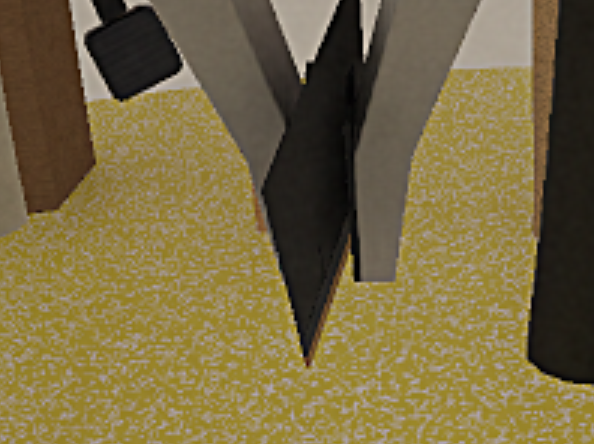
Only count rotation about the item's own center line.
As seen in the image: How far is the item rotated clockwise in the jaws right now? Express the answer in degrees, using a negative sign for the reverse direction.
+16

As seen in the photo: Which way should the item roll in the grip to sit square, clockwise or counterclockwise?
Counterclockwise

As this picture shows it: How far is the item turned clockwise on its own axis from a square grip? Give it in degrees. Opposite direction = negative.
+16

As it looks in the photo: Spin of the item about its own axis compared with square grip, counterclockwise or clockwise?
Clockwise
